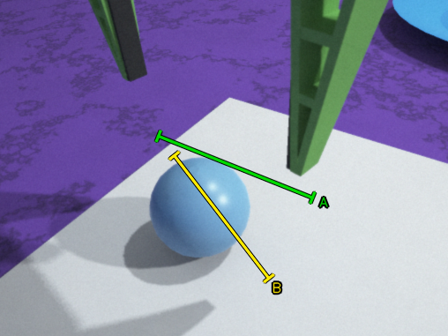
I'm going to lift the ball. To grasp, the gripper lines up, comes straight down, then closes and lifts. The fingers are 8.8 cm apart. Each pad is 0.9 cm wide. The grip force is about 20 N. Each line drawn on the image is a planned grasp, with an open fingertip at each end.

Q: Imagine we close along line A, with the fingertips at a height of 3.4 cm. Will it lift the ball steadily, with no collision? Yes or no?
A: No
